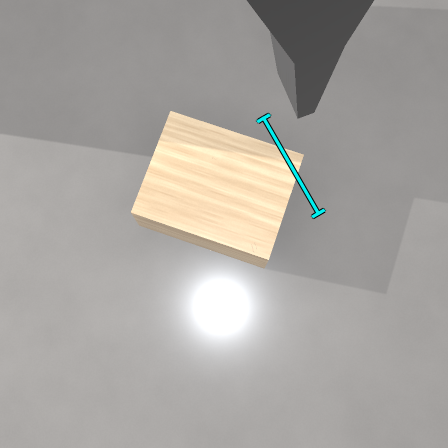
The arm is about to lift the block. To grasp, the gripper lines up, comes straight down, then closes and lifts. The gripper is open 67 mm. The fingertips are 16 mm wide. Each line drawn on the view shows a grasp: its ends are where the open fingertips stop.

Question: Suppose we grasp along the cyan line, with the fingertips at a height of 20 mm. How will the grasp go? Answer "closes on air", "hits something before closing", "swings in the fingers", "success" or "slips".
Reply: slips

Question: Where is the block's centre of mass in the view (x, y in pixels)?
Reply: (218, 191)
